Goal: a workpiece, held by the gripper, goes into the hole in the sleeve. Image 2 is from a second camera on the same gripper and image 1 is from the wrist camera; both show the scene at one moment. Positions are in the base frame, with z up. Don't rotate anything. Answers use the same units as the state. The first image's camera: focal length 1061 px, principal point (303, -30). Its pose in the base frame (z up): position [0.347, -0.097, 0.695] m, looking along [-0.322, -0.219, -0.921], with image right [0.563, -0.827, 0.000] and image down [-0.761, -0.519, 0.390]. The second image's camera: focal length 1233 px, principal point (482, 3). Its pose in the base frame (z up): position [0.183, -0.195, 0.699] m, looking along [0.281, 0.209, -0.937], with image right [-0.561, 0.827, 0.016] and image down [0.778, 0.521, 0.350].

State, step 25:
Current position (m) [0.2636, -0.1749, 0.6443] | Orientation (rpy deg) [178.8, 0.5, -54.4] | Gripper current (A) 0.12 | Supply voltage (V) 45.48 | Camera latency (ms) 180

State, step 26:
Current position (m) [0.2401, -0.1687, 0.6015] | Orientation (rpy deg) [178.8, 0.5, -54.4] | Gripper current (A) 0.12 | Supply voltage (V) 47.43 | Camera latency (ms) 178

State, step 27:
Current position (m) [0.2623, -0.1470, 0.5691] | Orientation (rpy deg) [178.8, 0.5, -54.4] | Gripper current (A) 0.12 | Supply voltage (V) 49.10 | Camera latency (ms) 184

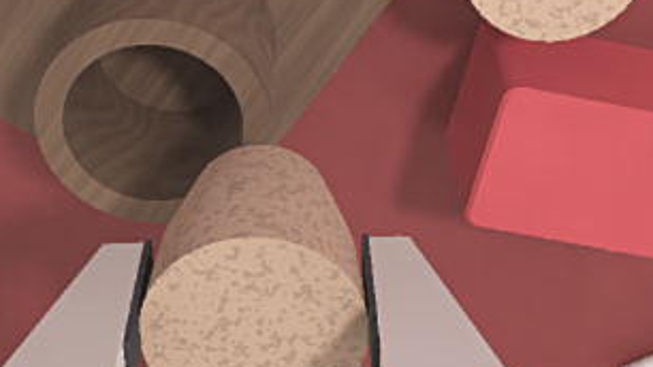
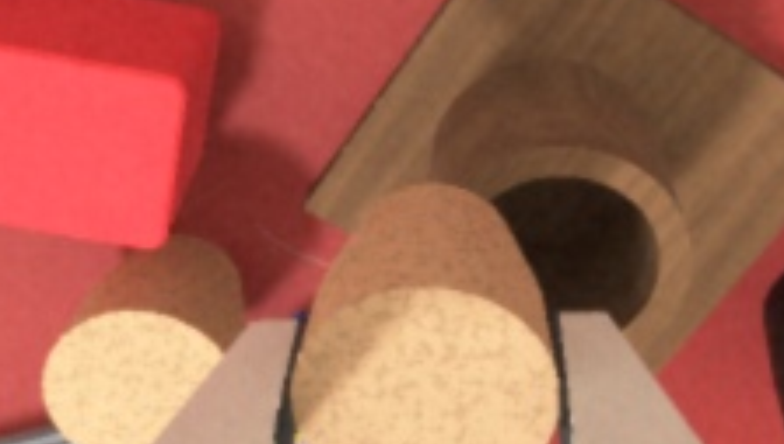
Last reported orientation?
[178.8, 0.5, -54.4]
